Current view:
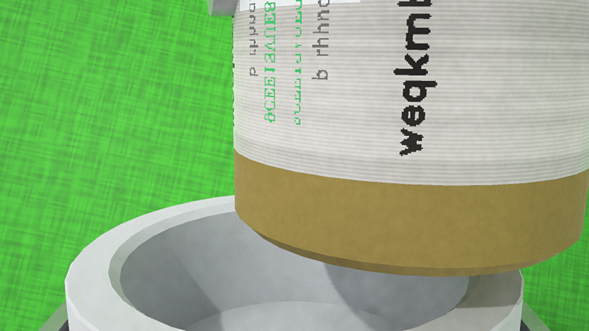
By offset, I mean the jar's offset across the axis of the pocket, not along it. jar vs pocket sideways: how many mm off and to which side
18.3 mm, right
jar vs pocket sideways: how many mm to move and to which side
18.3 mm, left
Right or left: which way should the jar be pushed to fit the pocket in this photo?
It should be pushed to the left.
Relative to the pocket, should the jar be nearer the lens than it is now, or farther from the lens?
Farther
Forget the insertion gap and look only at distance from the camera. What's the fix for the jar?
Move it away from the camera.
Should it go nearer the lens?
No
